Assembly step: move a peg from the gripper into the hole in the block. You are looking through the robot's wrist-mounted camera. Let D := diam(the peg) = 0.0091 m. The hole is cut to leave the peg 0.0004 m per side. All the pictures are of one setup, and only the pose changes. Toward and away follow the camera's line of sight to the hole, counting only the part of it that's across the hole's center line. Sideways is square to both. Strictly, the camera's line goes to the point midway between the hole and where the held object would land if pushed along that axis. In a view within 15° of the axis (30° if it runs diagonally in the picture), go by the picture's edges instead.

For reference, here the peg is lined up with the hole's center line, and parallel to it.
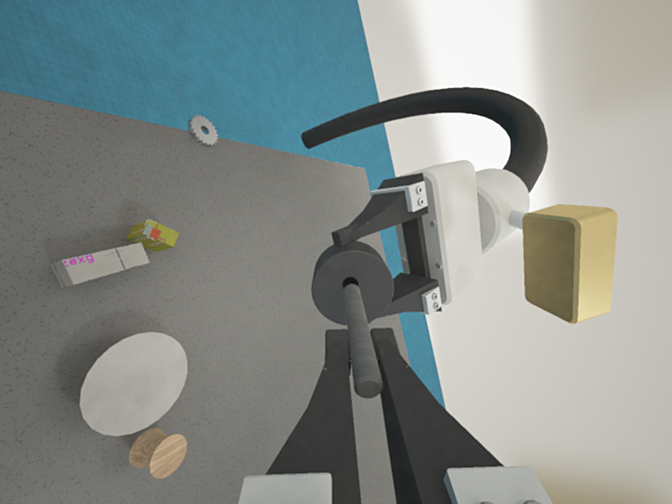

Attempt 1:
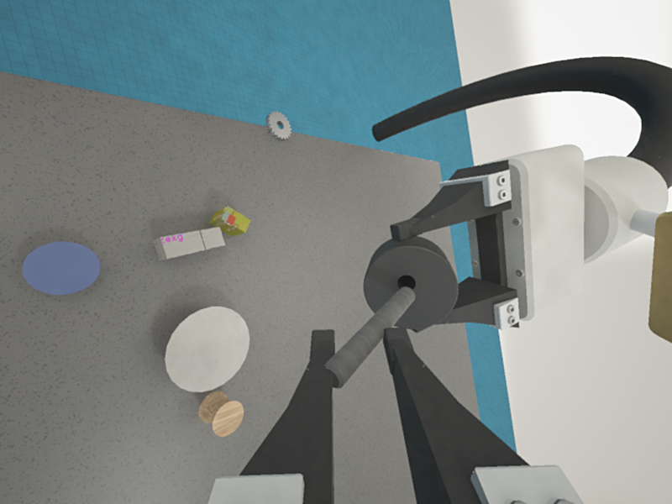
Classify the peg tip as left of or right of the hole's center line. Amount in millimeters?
0 mm
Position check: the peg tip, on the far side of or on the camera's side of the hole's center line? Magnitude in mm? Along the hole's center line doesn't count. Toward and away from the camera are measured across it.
Far side, 5 mm
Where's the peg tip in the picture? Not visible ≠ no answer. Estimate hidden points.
x=407, y=294

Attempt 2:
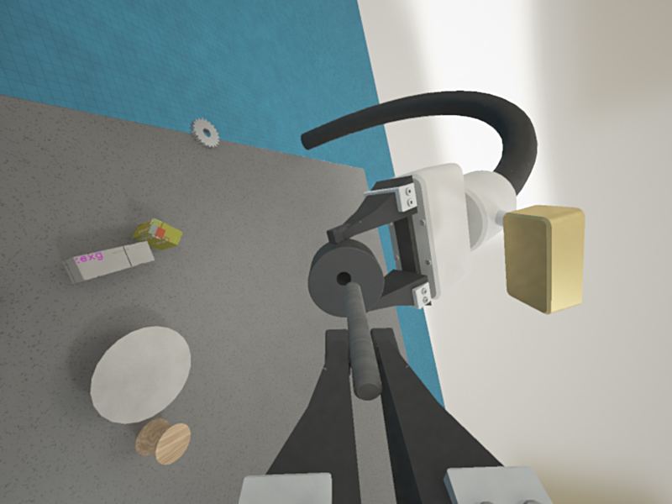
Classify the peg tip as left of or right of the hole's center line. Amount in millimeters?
Right, 4 mm
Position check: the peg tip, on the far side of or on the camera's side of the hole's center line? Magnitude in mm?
Camera's side, 2 mm
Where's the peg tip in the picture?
x=352, y=288

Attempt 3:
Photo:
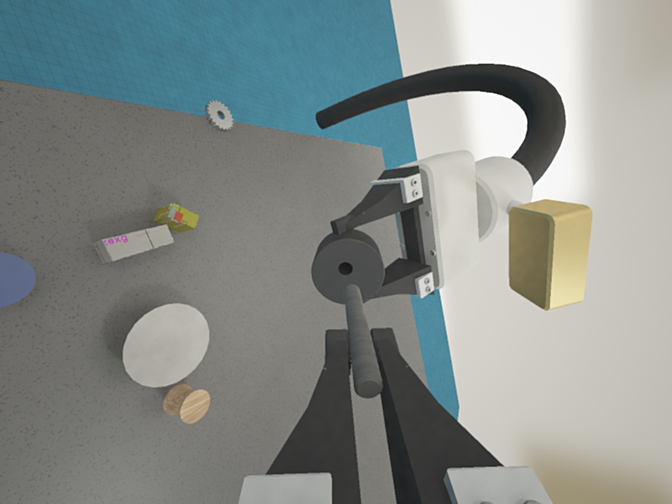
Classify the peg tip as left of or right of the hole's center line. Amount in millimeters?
Right, 4 mm
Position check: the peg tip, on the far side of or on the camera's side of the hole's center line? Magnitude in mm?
0 mm
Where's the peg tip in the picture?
x=351, y=290

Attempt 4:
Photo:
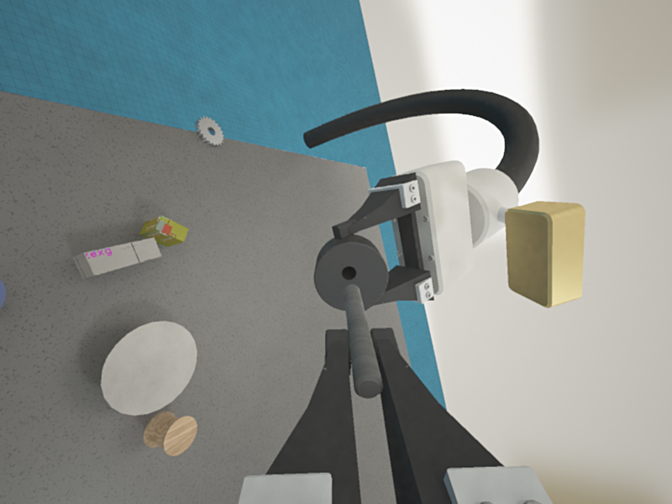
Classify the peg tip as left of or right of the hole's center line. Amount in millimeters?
0 mm
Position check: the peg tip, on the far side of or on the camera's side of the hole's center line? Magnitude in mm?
0 mm
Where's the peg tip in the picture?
x=351, y=290

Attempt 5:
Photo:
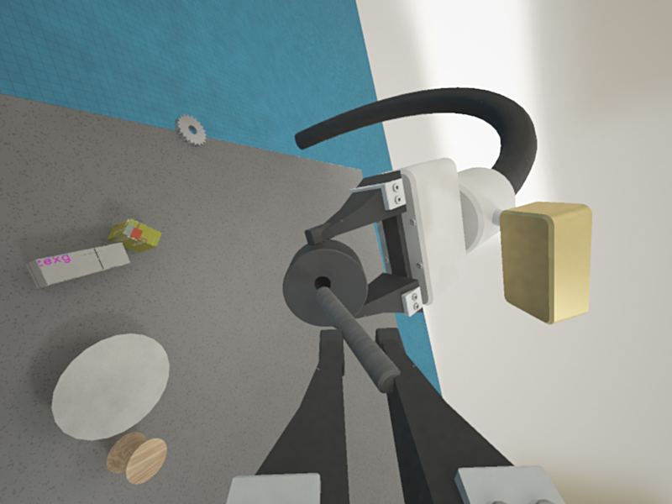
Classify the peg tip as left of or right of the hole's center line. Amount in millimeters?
0 mm
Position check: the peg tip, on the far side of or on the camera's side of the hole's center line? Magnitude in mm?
Far side, 3 mm
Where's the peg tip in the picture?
x=322, y=293

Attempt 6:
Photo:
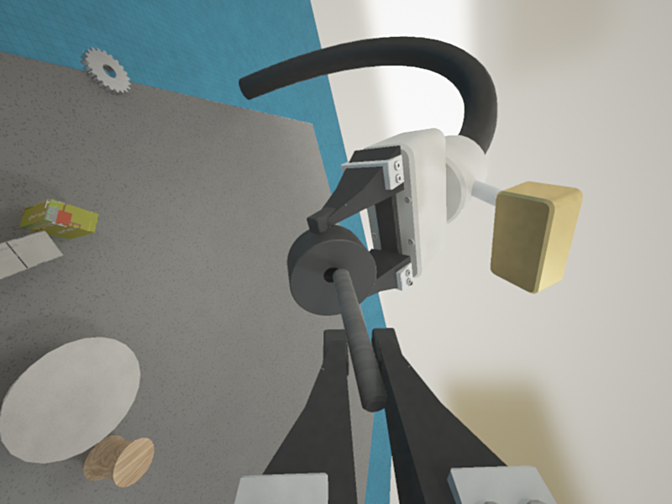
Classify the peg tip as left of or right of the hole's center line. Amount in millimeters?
Right, 4 mm
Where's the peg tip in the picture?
x=340, y=274

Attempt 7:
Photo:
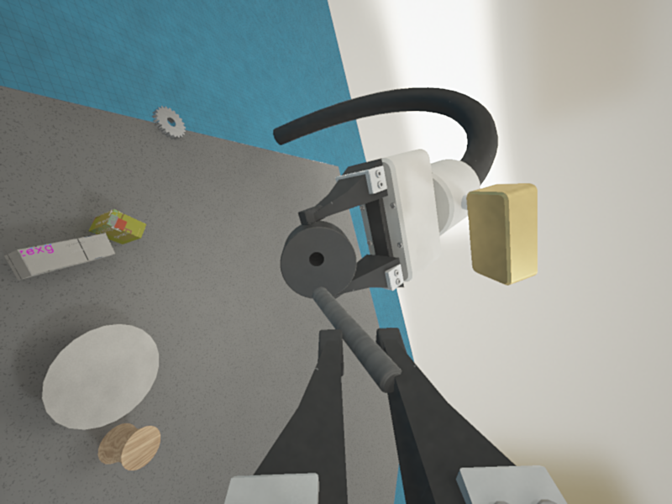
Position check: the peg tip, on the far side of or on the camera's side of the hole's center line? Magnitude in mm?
Far side, 11 mm
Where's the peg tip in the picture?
x=319, y=293
